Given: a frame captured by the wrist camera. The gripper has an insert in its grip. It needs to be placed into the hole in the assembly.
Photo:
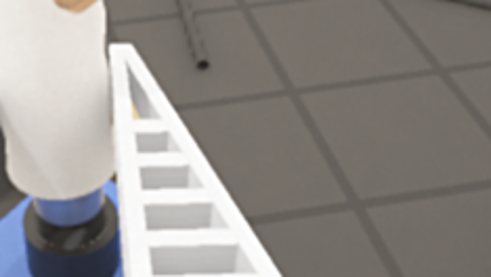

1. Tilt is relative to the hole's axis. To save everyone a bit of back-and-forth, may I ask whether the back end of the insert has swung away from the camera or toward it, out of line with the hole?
Away
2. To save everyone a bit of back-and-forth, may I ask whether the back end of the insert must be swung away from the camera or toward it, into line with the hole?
Toward
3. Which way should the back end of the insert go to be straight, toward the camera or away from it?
Toward the camera, by 2°.
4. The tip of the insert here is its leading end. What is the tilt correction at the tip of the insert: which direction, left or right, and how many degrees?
Left, 3°
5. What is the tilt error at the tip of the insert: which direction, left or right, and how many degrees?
Right, 3°
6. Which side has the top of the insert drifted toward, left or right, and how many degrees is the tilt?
Left, 3°
